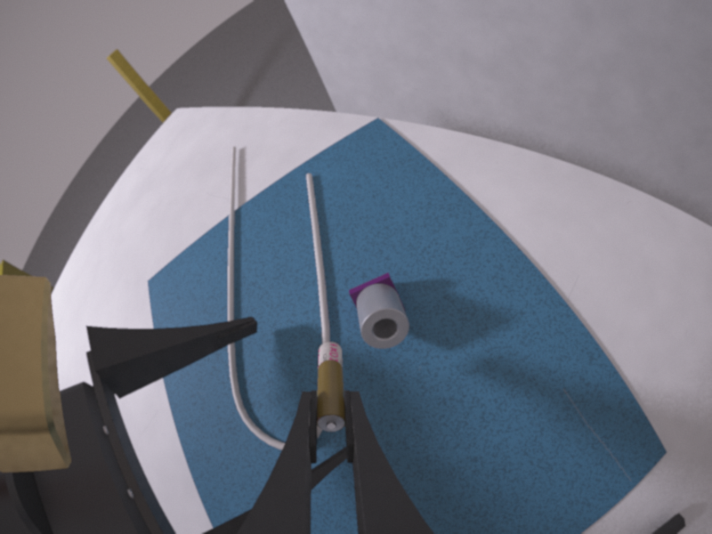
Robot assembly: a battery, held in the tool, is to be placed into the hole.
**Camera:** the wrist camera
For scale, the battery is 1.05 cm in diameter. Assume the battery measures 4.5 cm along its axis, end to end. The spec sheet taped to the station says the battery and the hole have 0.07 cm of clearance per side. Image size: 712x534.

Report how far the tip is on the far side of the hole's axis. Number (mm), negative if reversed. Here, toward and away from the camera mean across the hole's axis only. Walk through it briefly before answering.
Tip at (330, 350), hole at (385, 329)
Gap along the axis ≈ 7.0 mm
Pushed straight in, it lands at (330, 341)
Its miss has a component of 4.6 px further from the camera
Scale that way ≈ 1.67 px/mm
Offset = 4.6 / 1.67 = 2.8 mm
=> +2.8
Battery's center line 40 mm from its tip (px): (330, 415)
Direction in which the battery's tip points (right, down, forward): [-0.06, -0.38, 0.92]
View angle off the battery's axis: 38°
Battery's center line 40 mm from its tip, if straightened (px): (331, 415)
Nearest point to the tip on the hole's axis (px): (387, 338)
